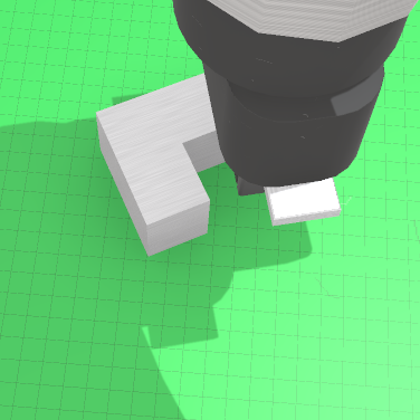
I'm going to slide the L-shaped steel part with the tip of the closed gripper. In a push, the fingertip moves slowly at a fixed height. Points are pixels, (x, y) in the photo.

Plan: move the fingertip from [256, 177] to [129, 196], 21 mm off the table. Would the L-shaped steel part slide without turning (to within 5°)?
No
